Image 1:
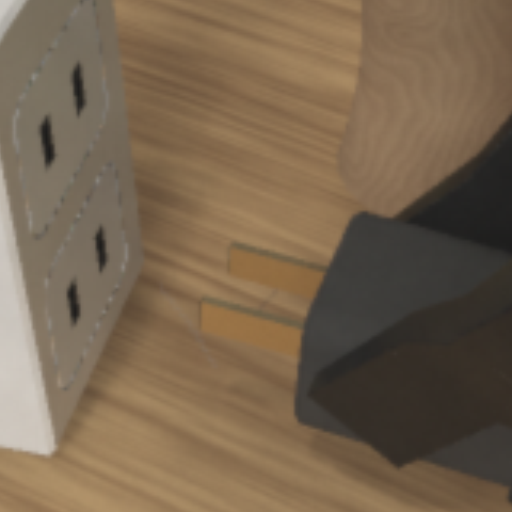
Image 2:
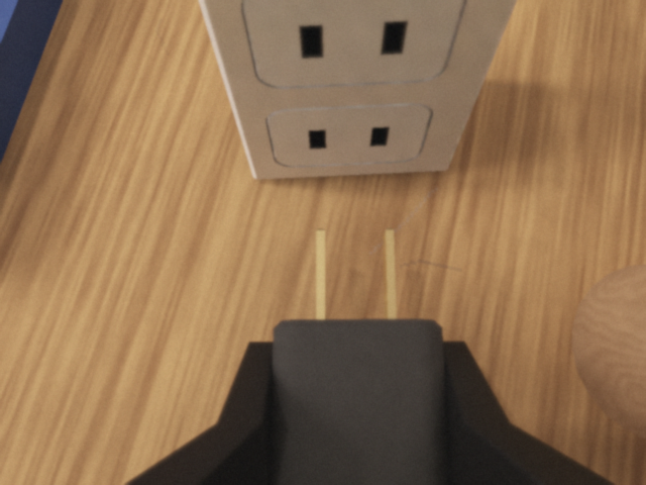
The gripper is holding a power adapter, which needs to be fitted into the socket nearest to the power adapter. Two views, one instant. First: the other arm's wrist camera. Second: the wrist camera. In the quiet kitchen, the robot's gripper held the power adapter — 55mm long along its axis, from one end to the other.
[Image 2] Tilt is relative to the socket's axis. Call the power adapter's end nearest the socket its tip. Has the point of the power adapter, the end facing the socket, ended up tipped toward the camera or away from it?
Toward the camera
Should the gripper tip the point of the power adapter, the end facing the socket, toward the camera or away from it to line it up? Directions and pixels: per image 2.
Away from it
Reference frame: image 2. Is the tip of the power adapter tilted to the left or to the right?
The tip is tilted to the right.
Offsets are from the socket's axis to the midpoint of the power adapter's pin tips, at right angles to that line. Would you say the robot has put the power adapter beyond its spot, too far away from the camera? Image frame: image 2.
No
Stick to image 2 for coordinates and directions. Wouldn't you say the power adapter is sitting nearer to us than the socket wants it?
Yes
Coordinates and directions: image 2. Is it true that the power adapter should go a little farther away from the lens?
Yes
